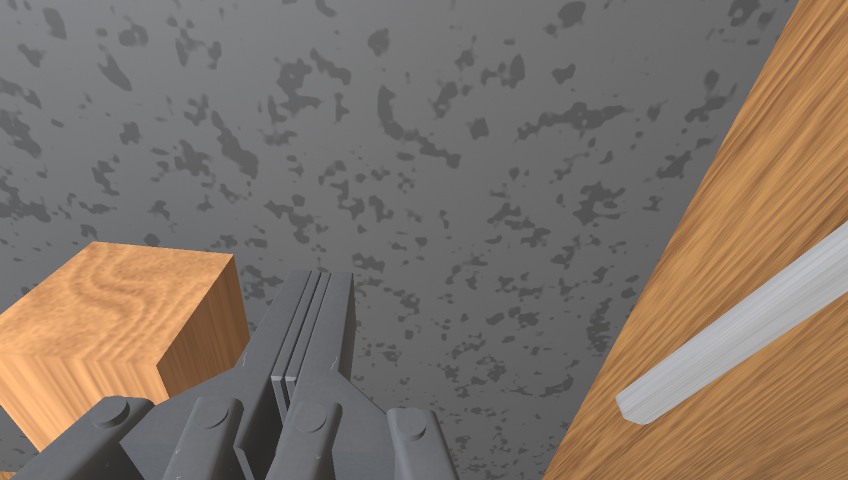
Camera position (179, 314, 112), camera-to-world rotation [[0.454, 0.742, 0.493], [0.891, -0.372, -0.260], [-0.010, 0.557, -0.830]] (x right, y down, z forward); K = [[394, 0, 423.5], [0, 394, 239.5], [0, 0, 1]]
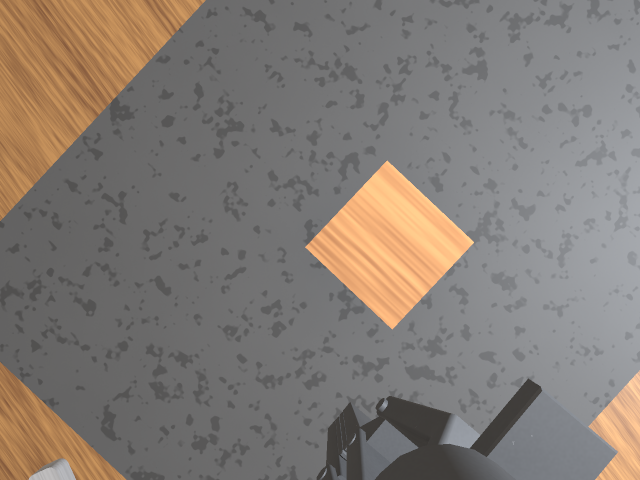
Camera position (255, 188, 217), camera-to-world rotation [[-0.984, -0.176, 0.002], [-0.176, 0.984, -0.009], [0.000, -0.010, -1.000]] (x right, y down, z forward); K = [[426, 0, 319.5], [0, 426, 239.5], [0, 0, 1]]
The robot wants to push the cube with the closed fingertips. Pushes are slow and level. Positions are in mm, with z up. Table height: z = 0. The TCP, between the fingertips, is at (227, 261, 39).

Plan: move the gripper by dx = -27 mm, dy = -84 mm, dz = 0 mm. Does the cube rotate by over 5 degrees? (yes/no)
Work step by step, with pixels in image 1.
The push goes from (325, 299) to (8, 336).
In image 1, it goes mostly left.
The center of mass is at (142, 347). Projected to the push's height, it's at (111, 387).
The push's line passes above the center of mass.
Pushing left, above the center of mass, turns it counterclockwise.
Answer: yes

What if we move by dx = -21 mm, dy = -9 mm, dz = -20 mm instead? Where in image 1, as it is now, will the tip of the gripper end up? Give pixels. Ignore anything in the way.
(269, 208)

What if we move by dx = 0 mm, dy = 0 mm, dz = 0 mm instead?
(325, 299)
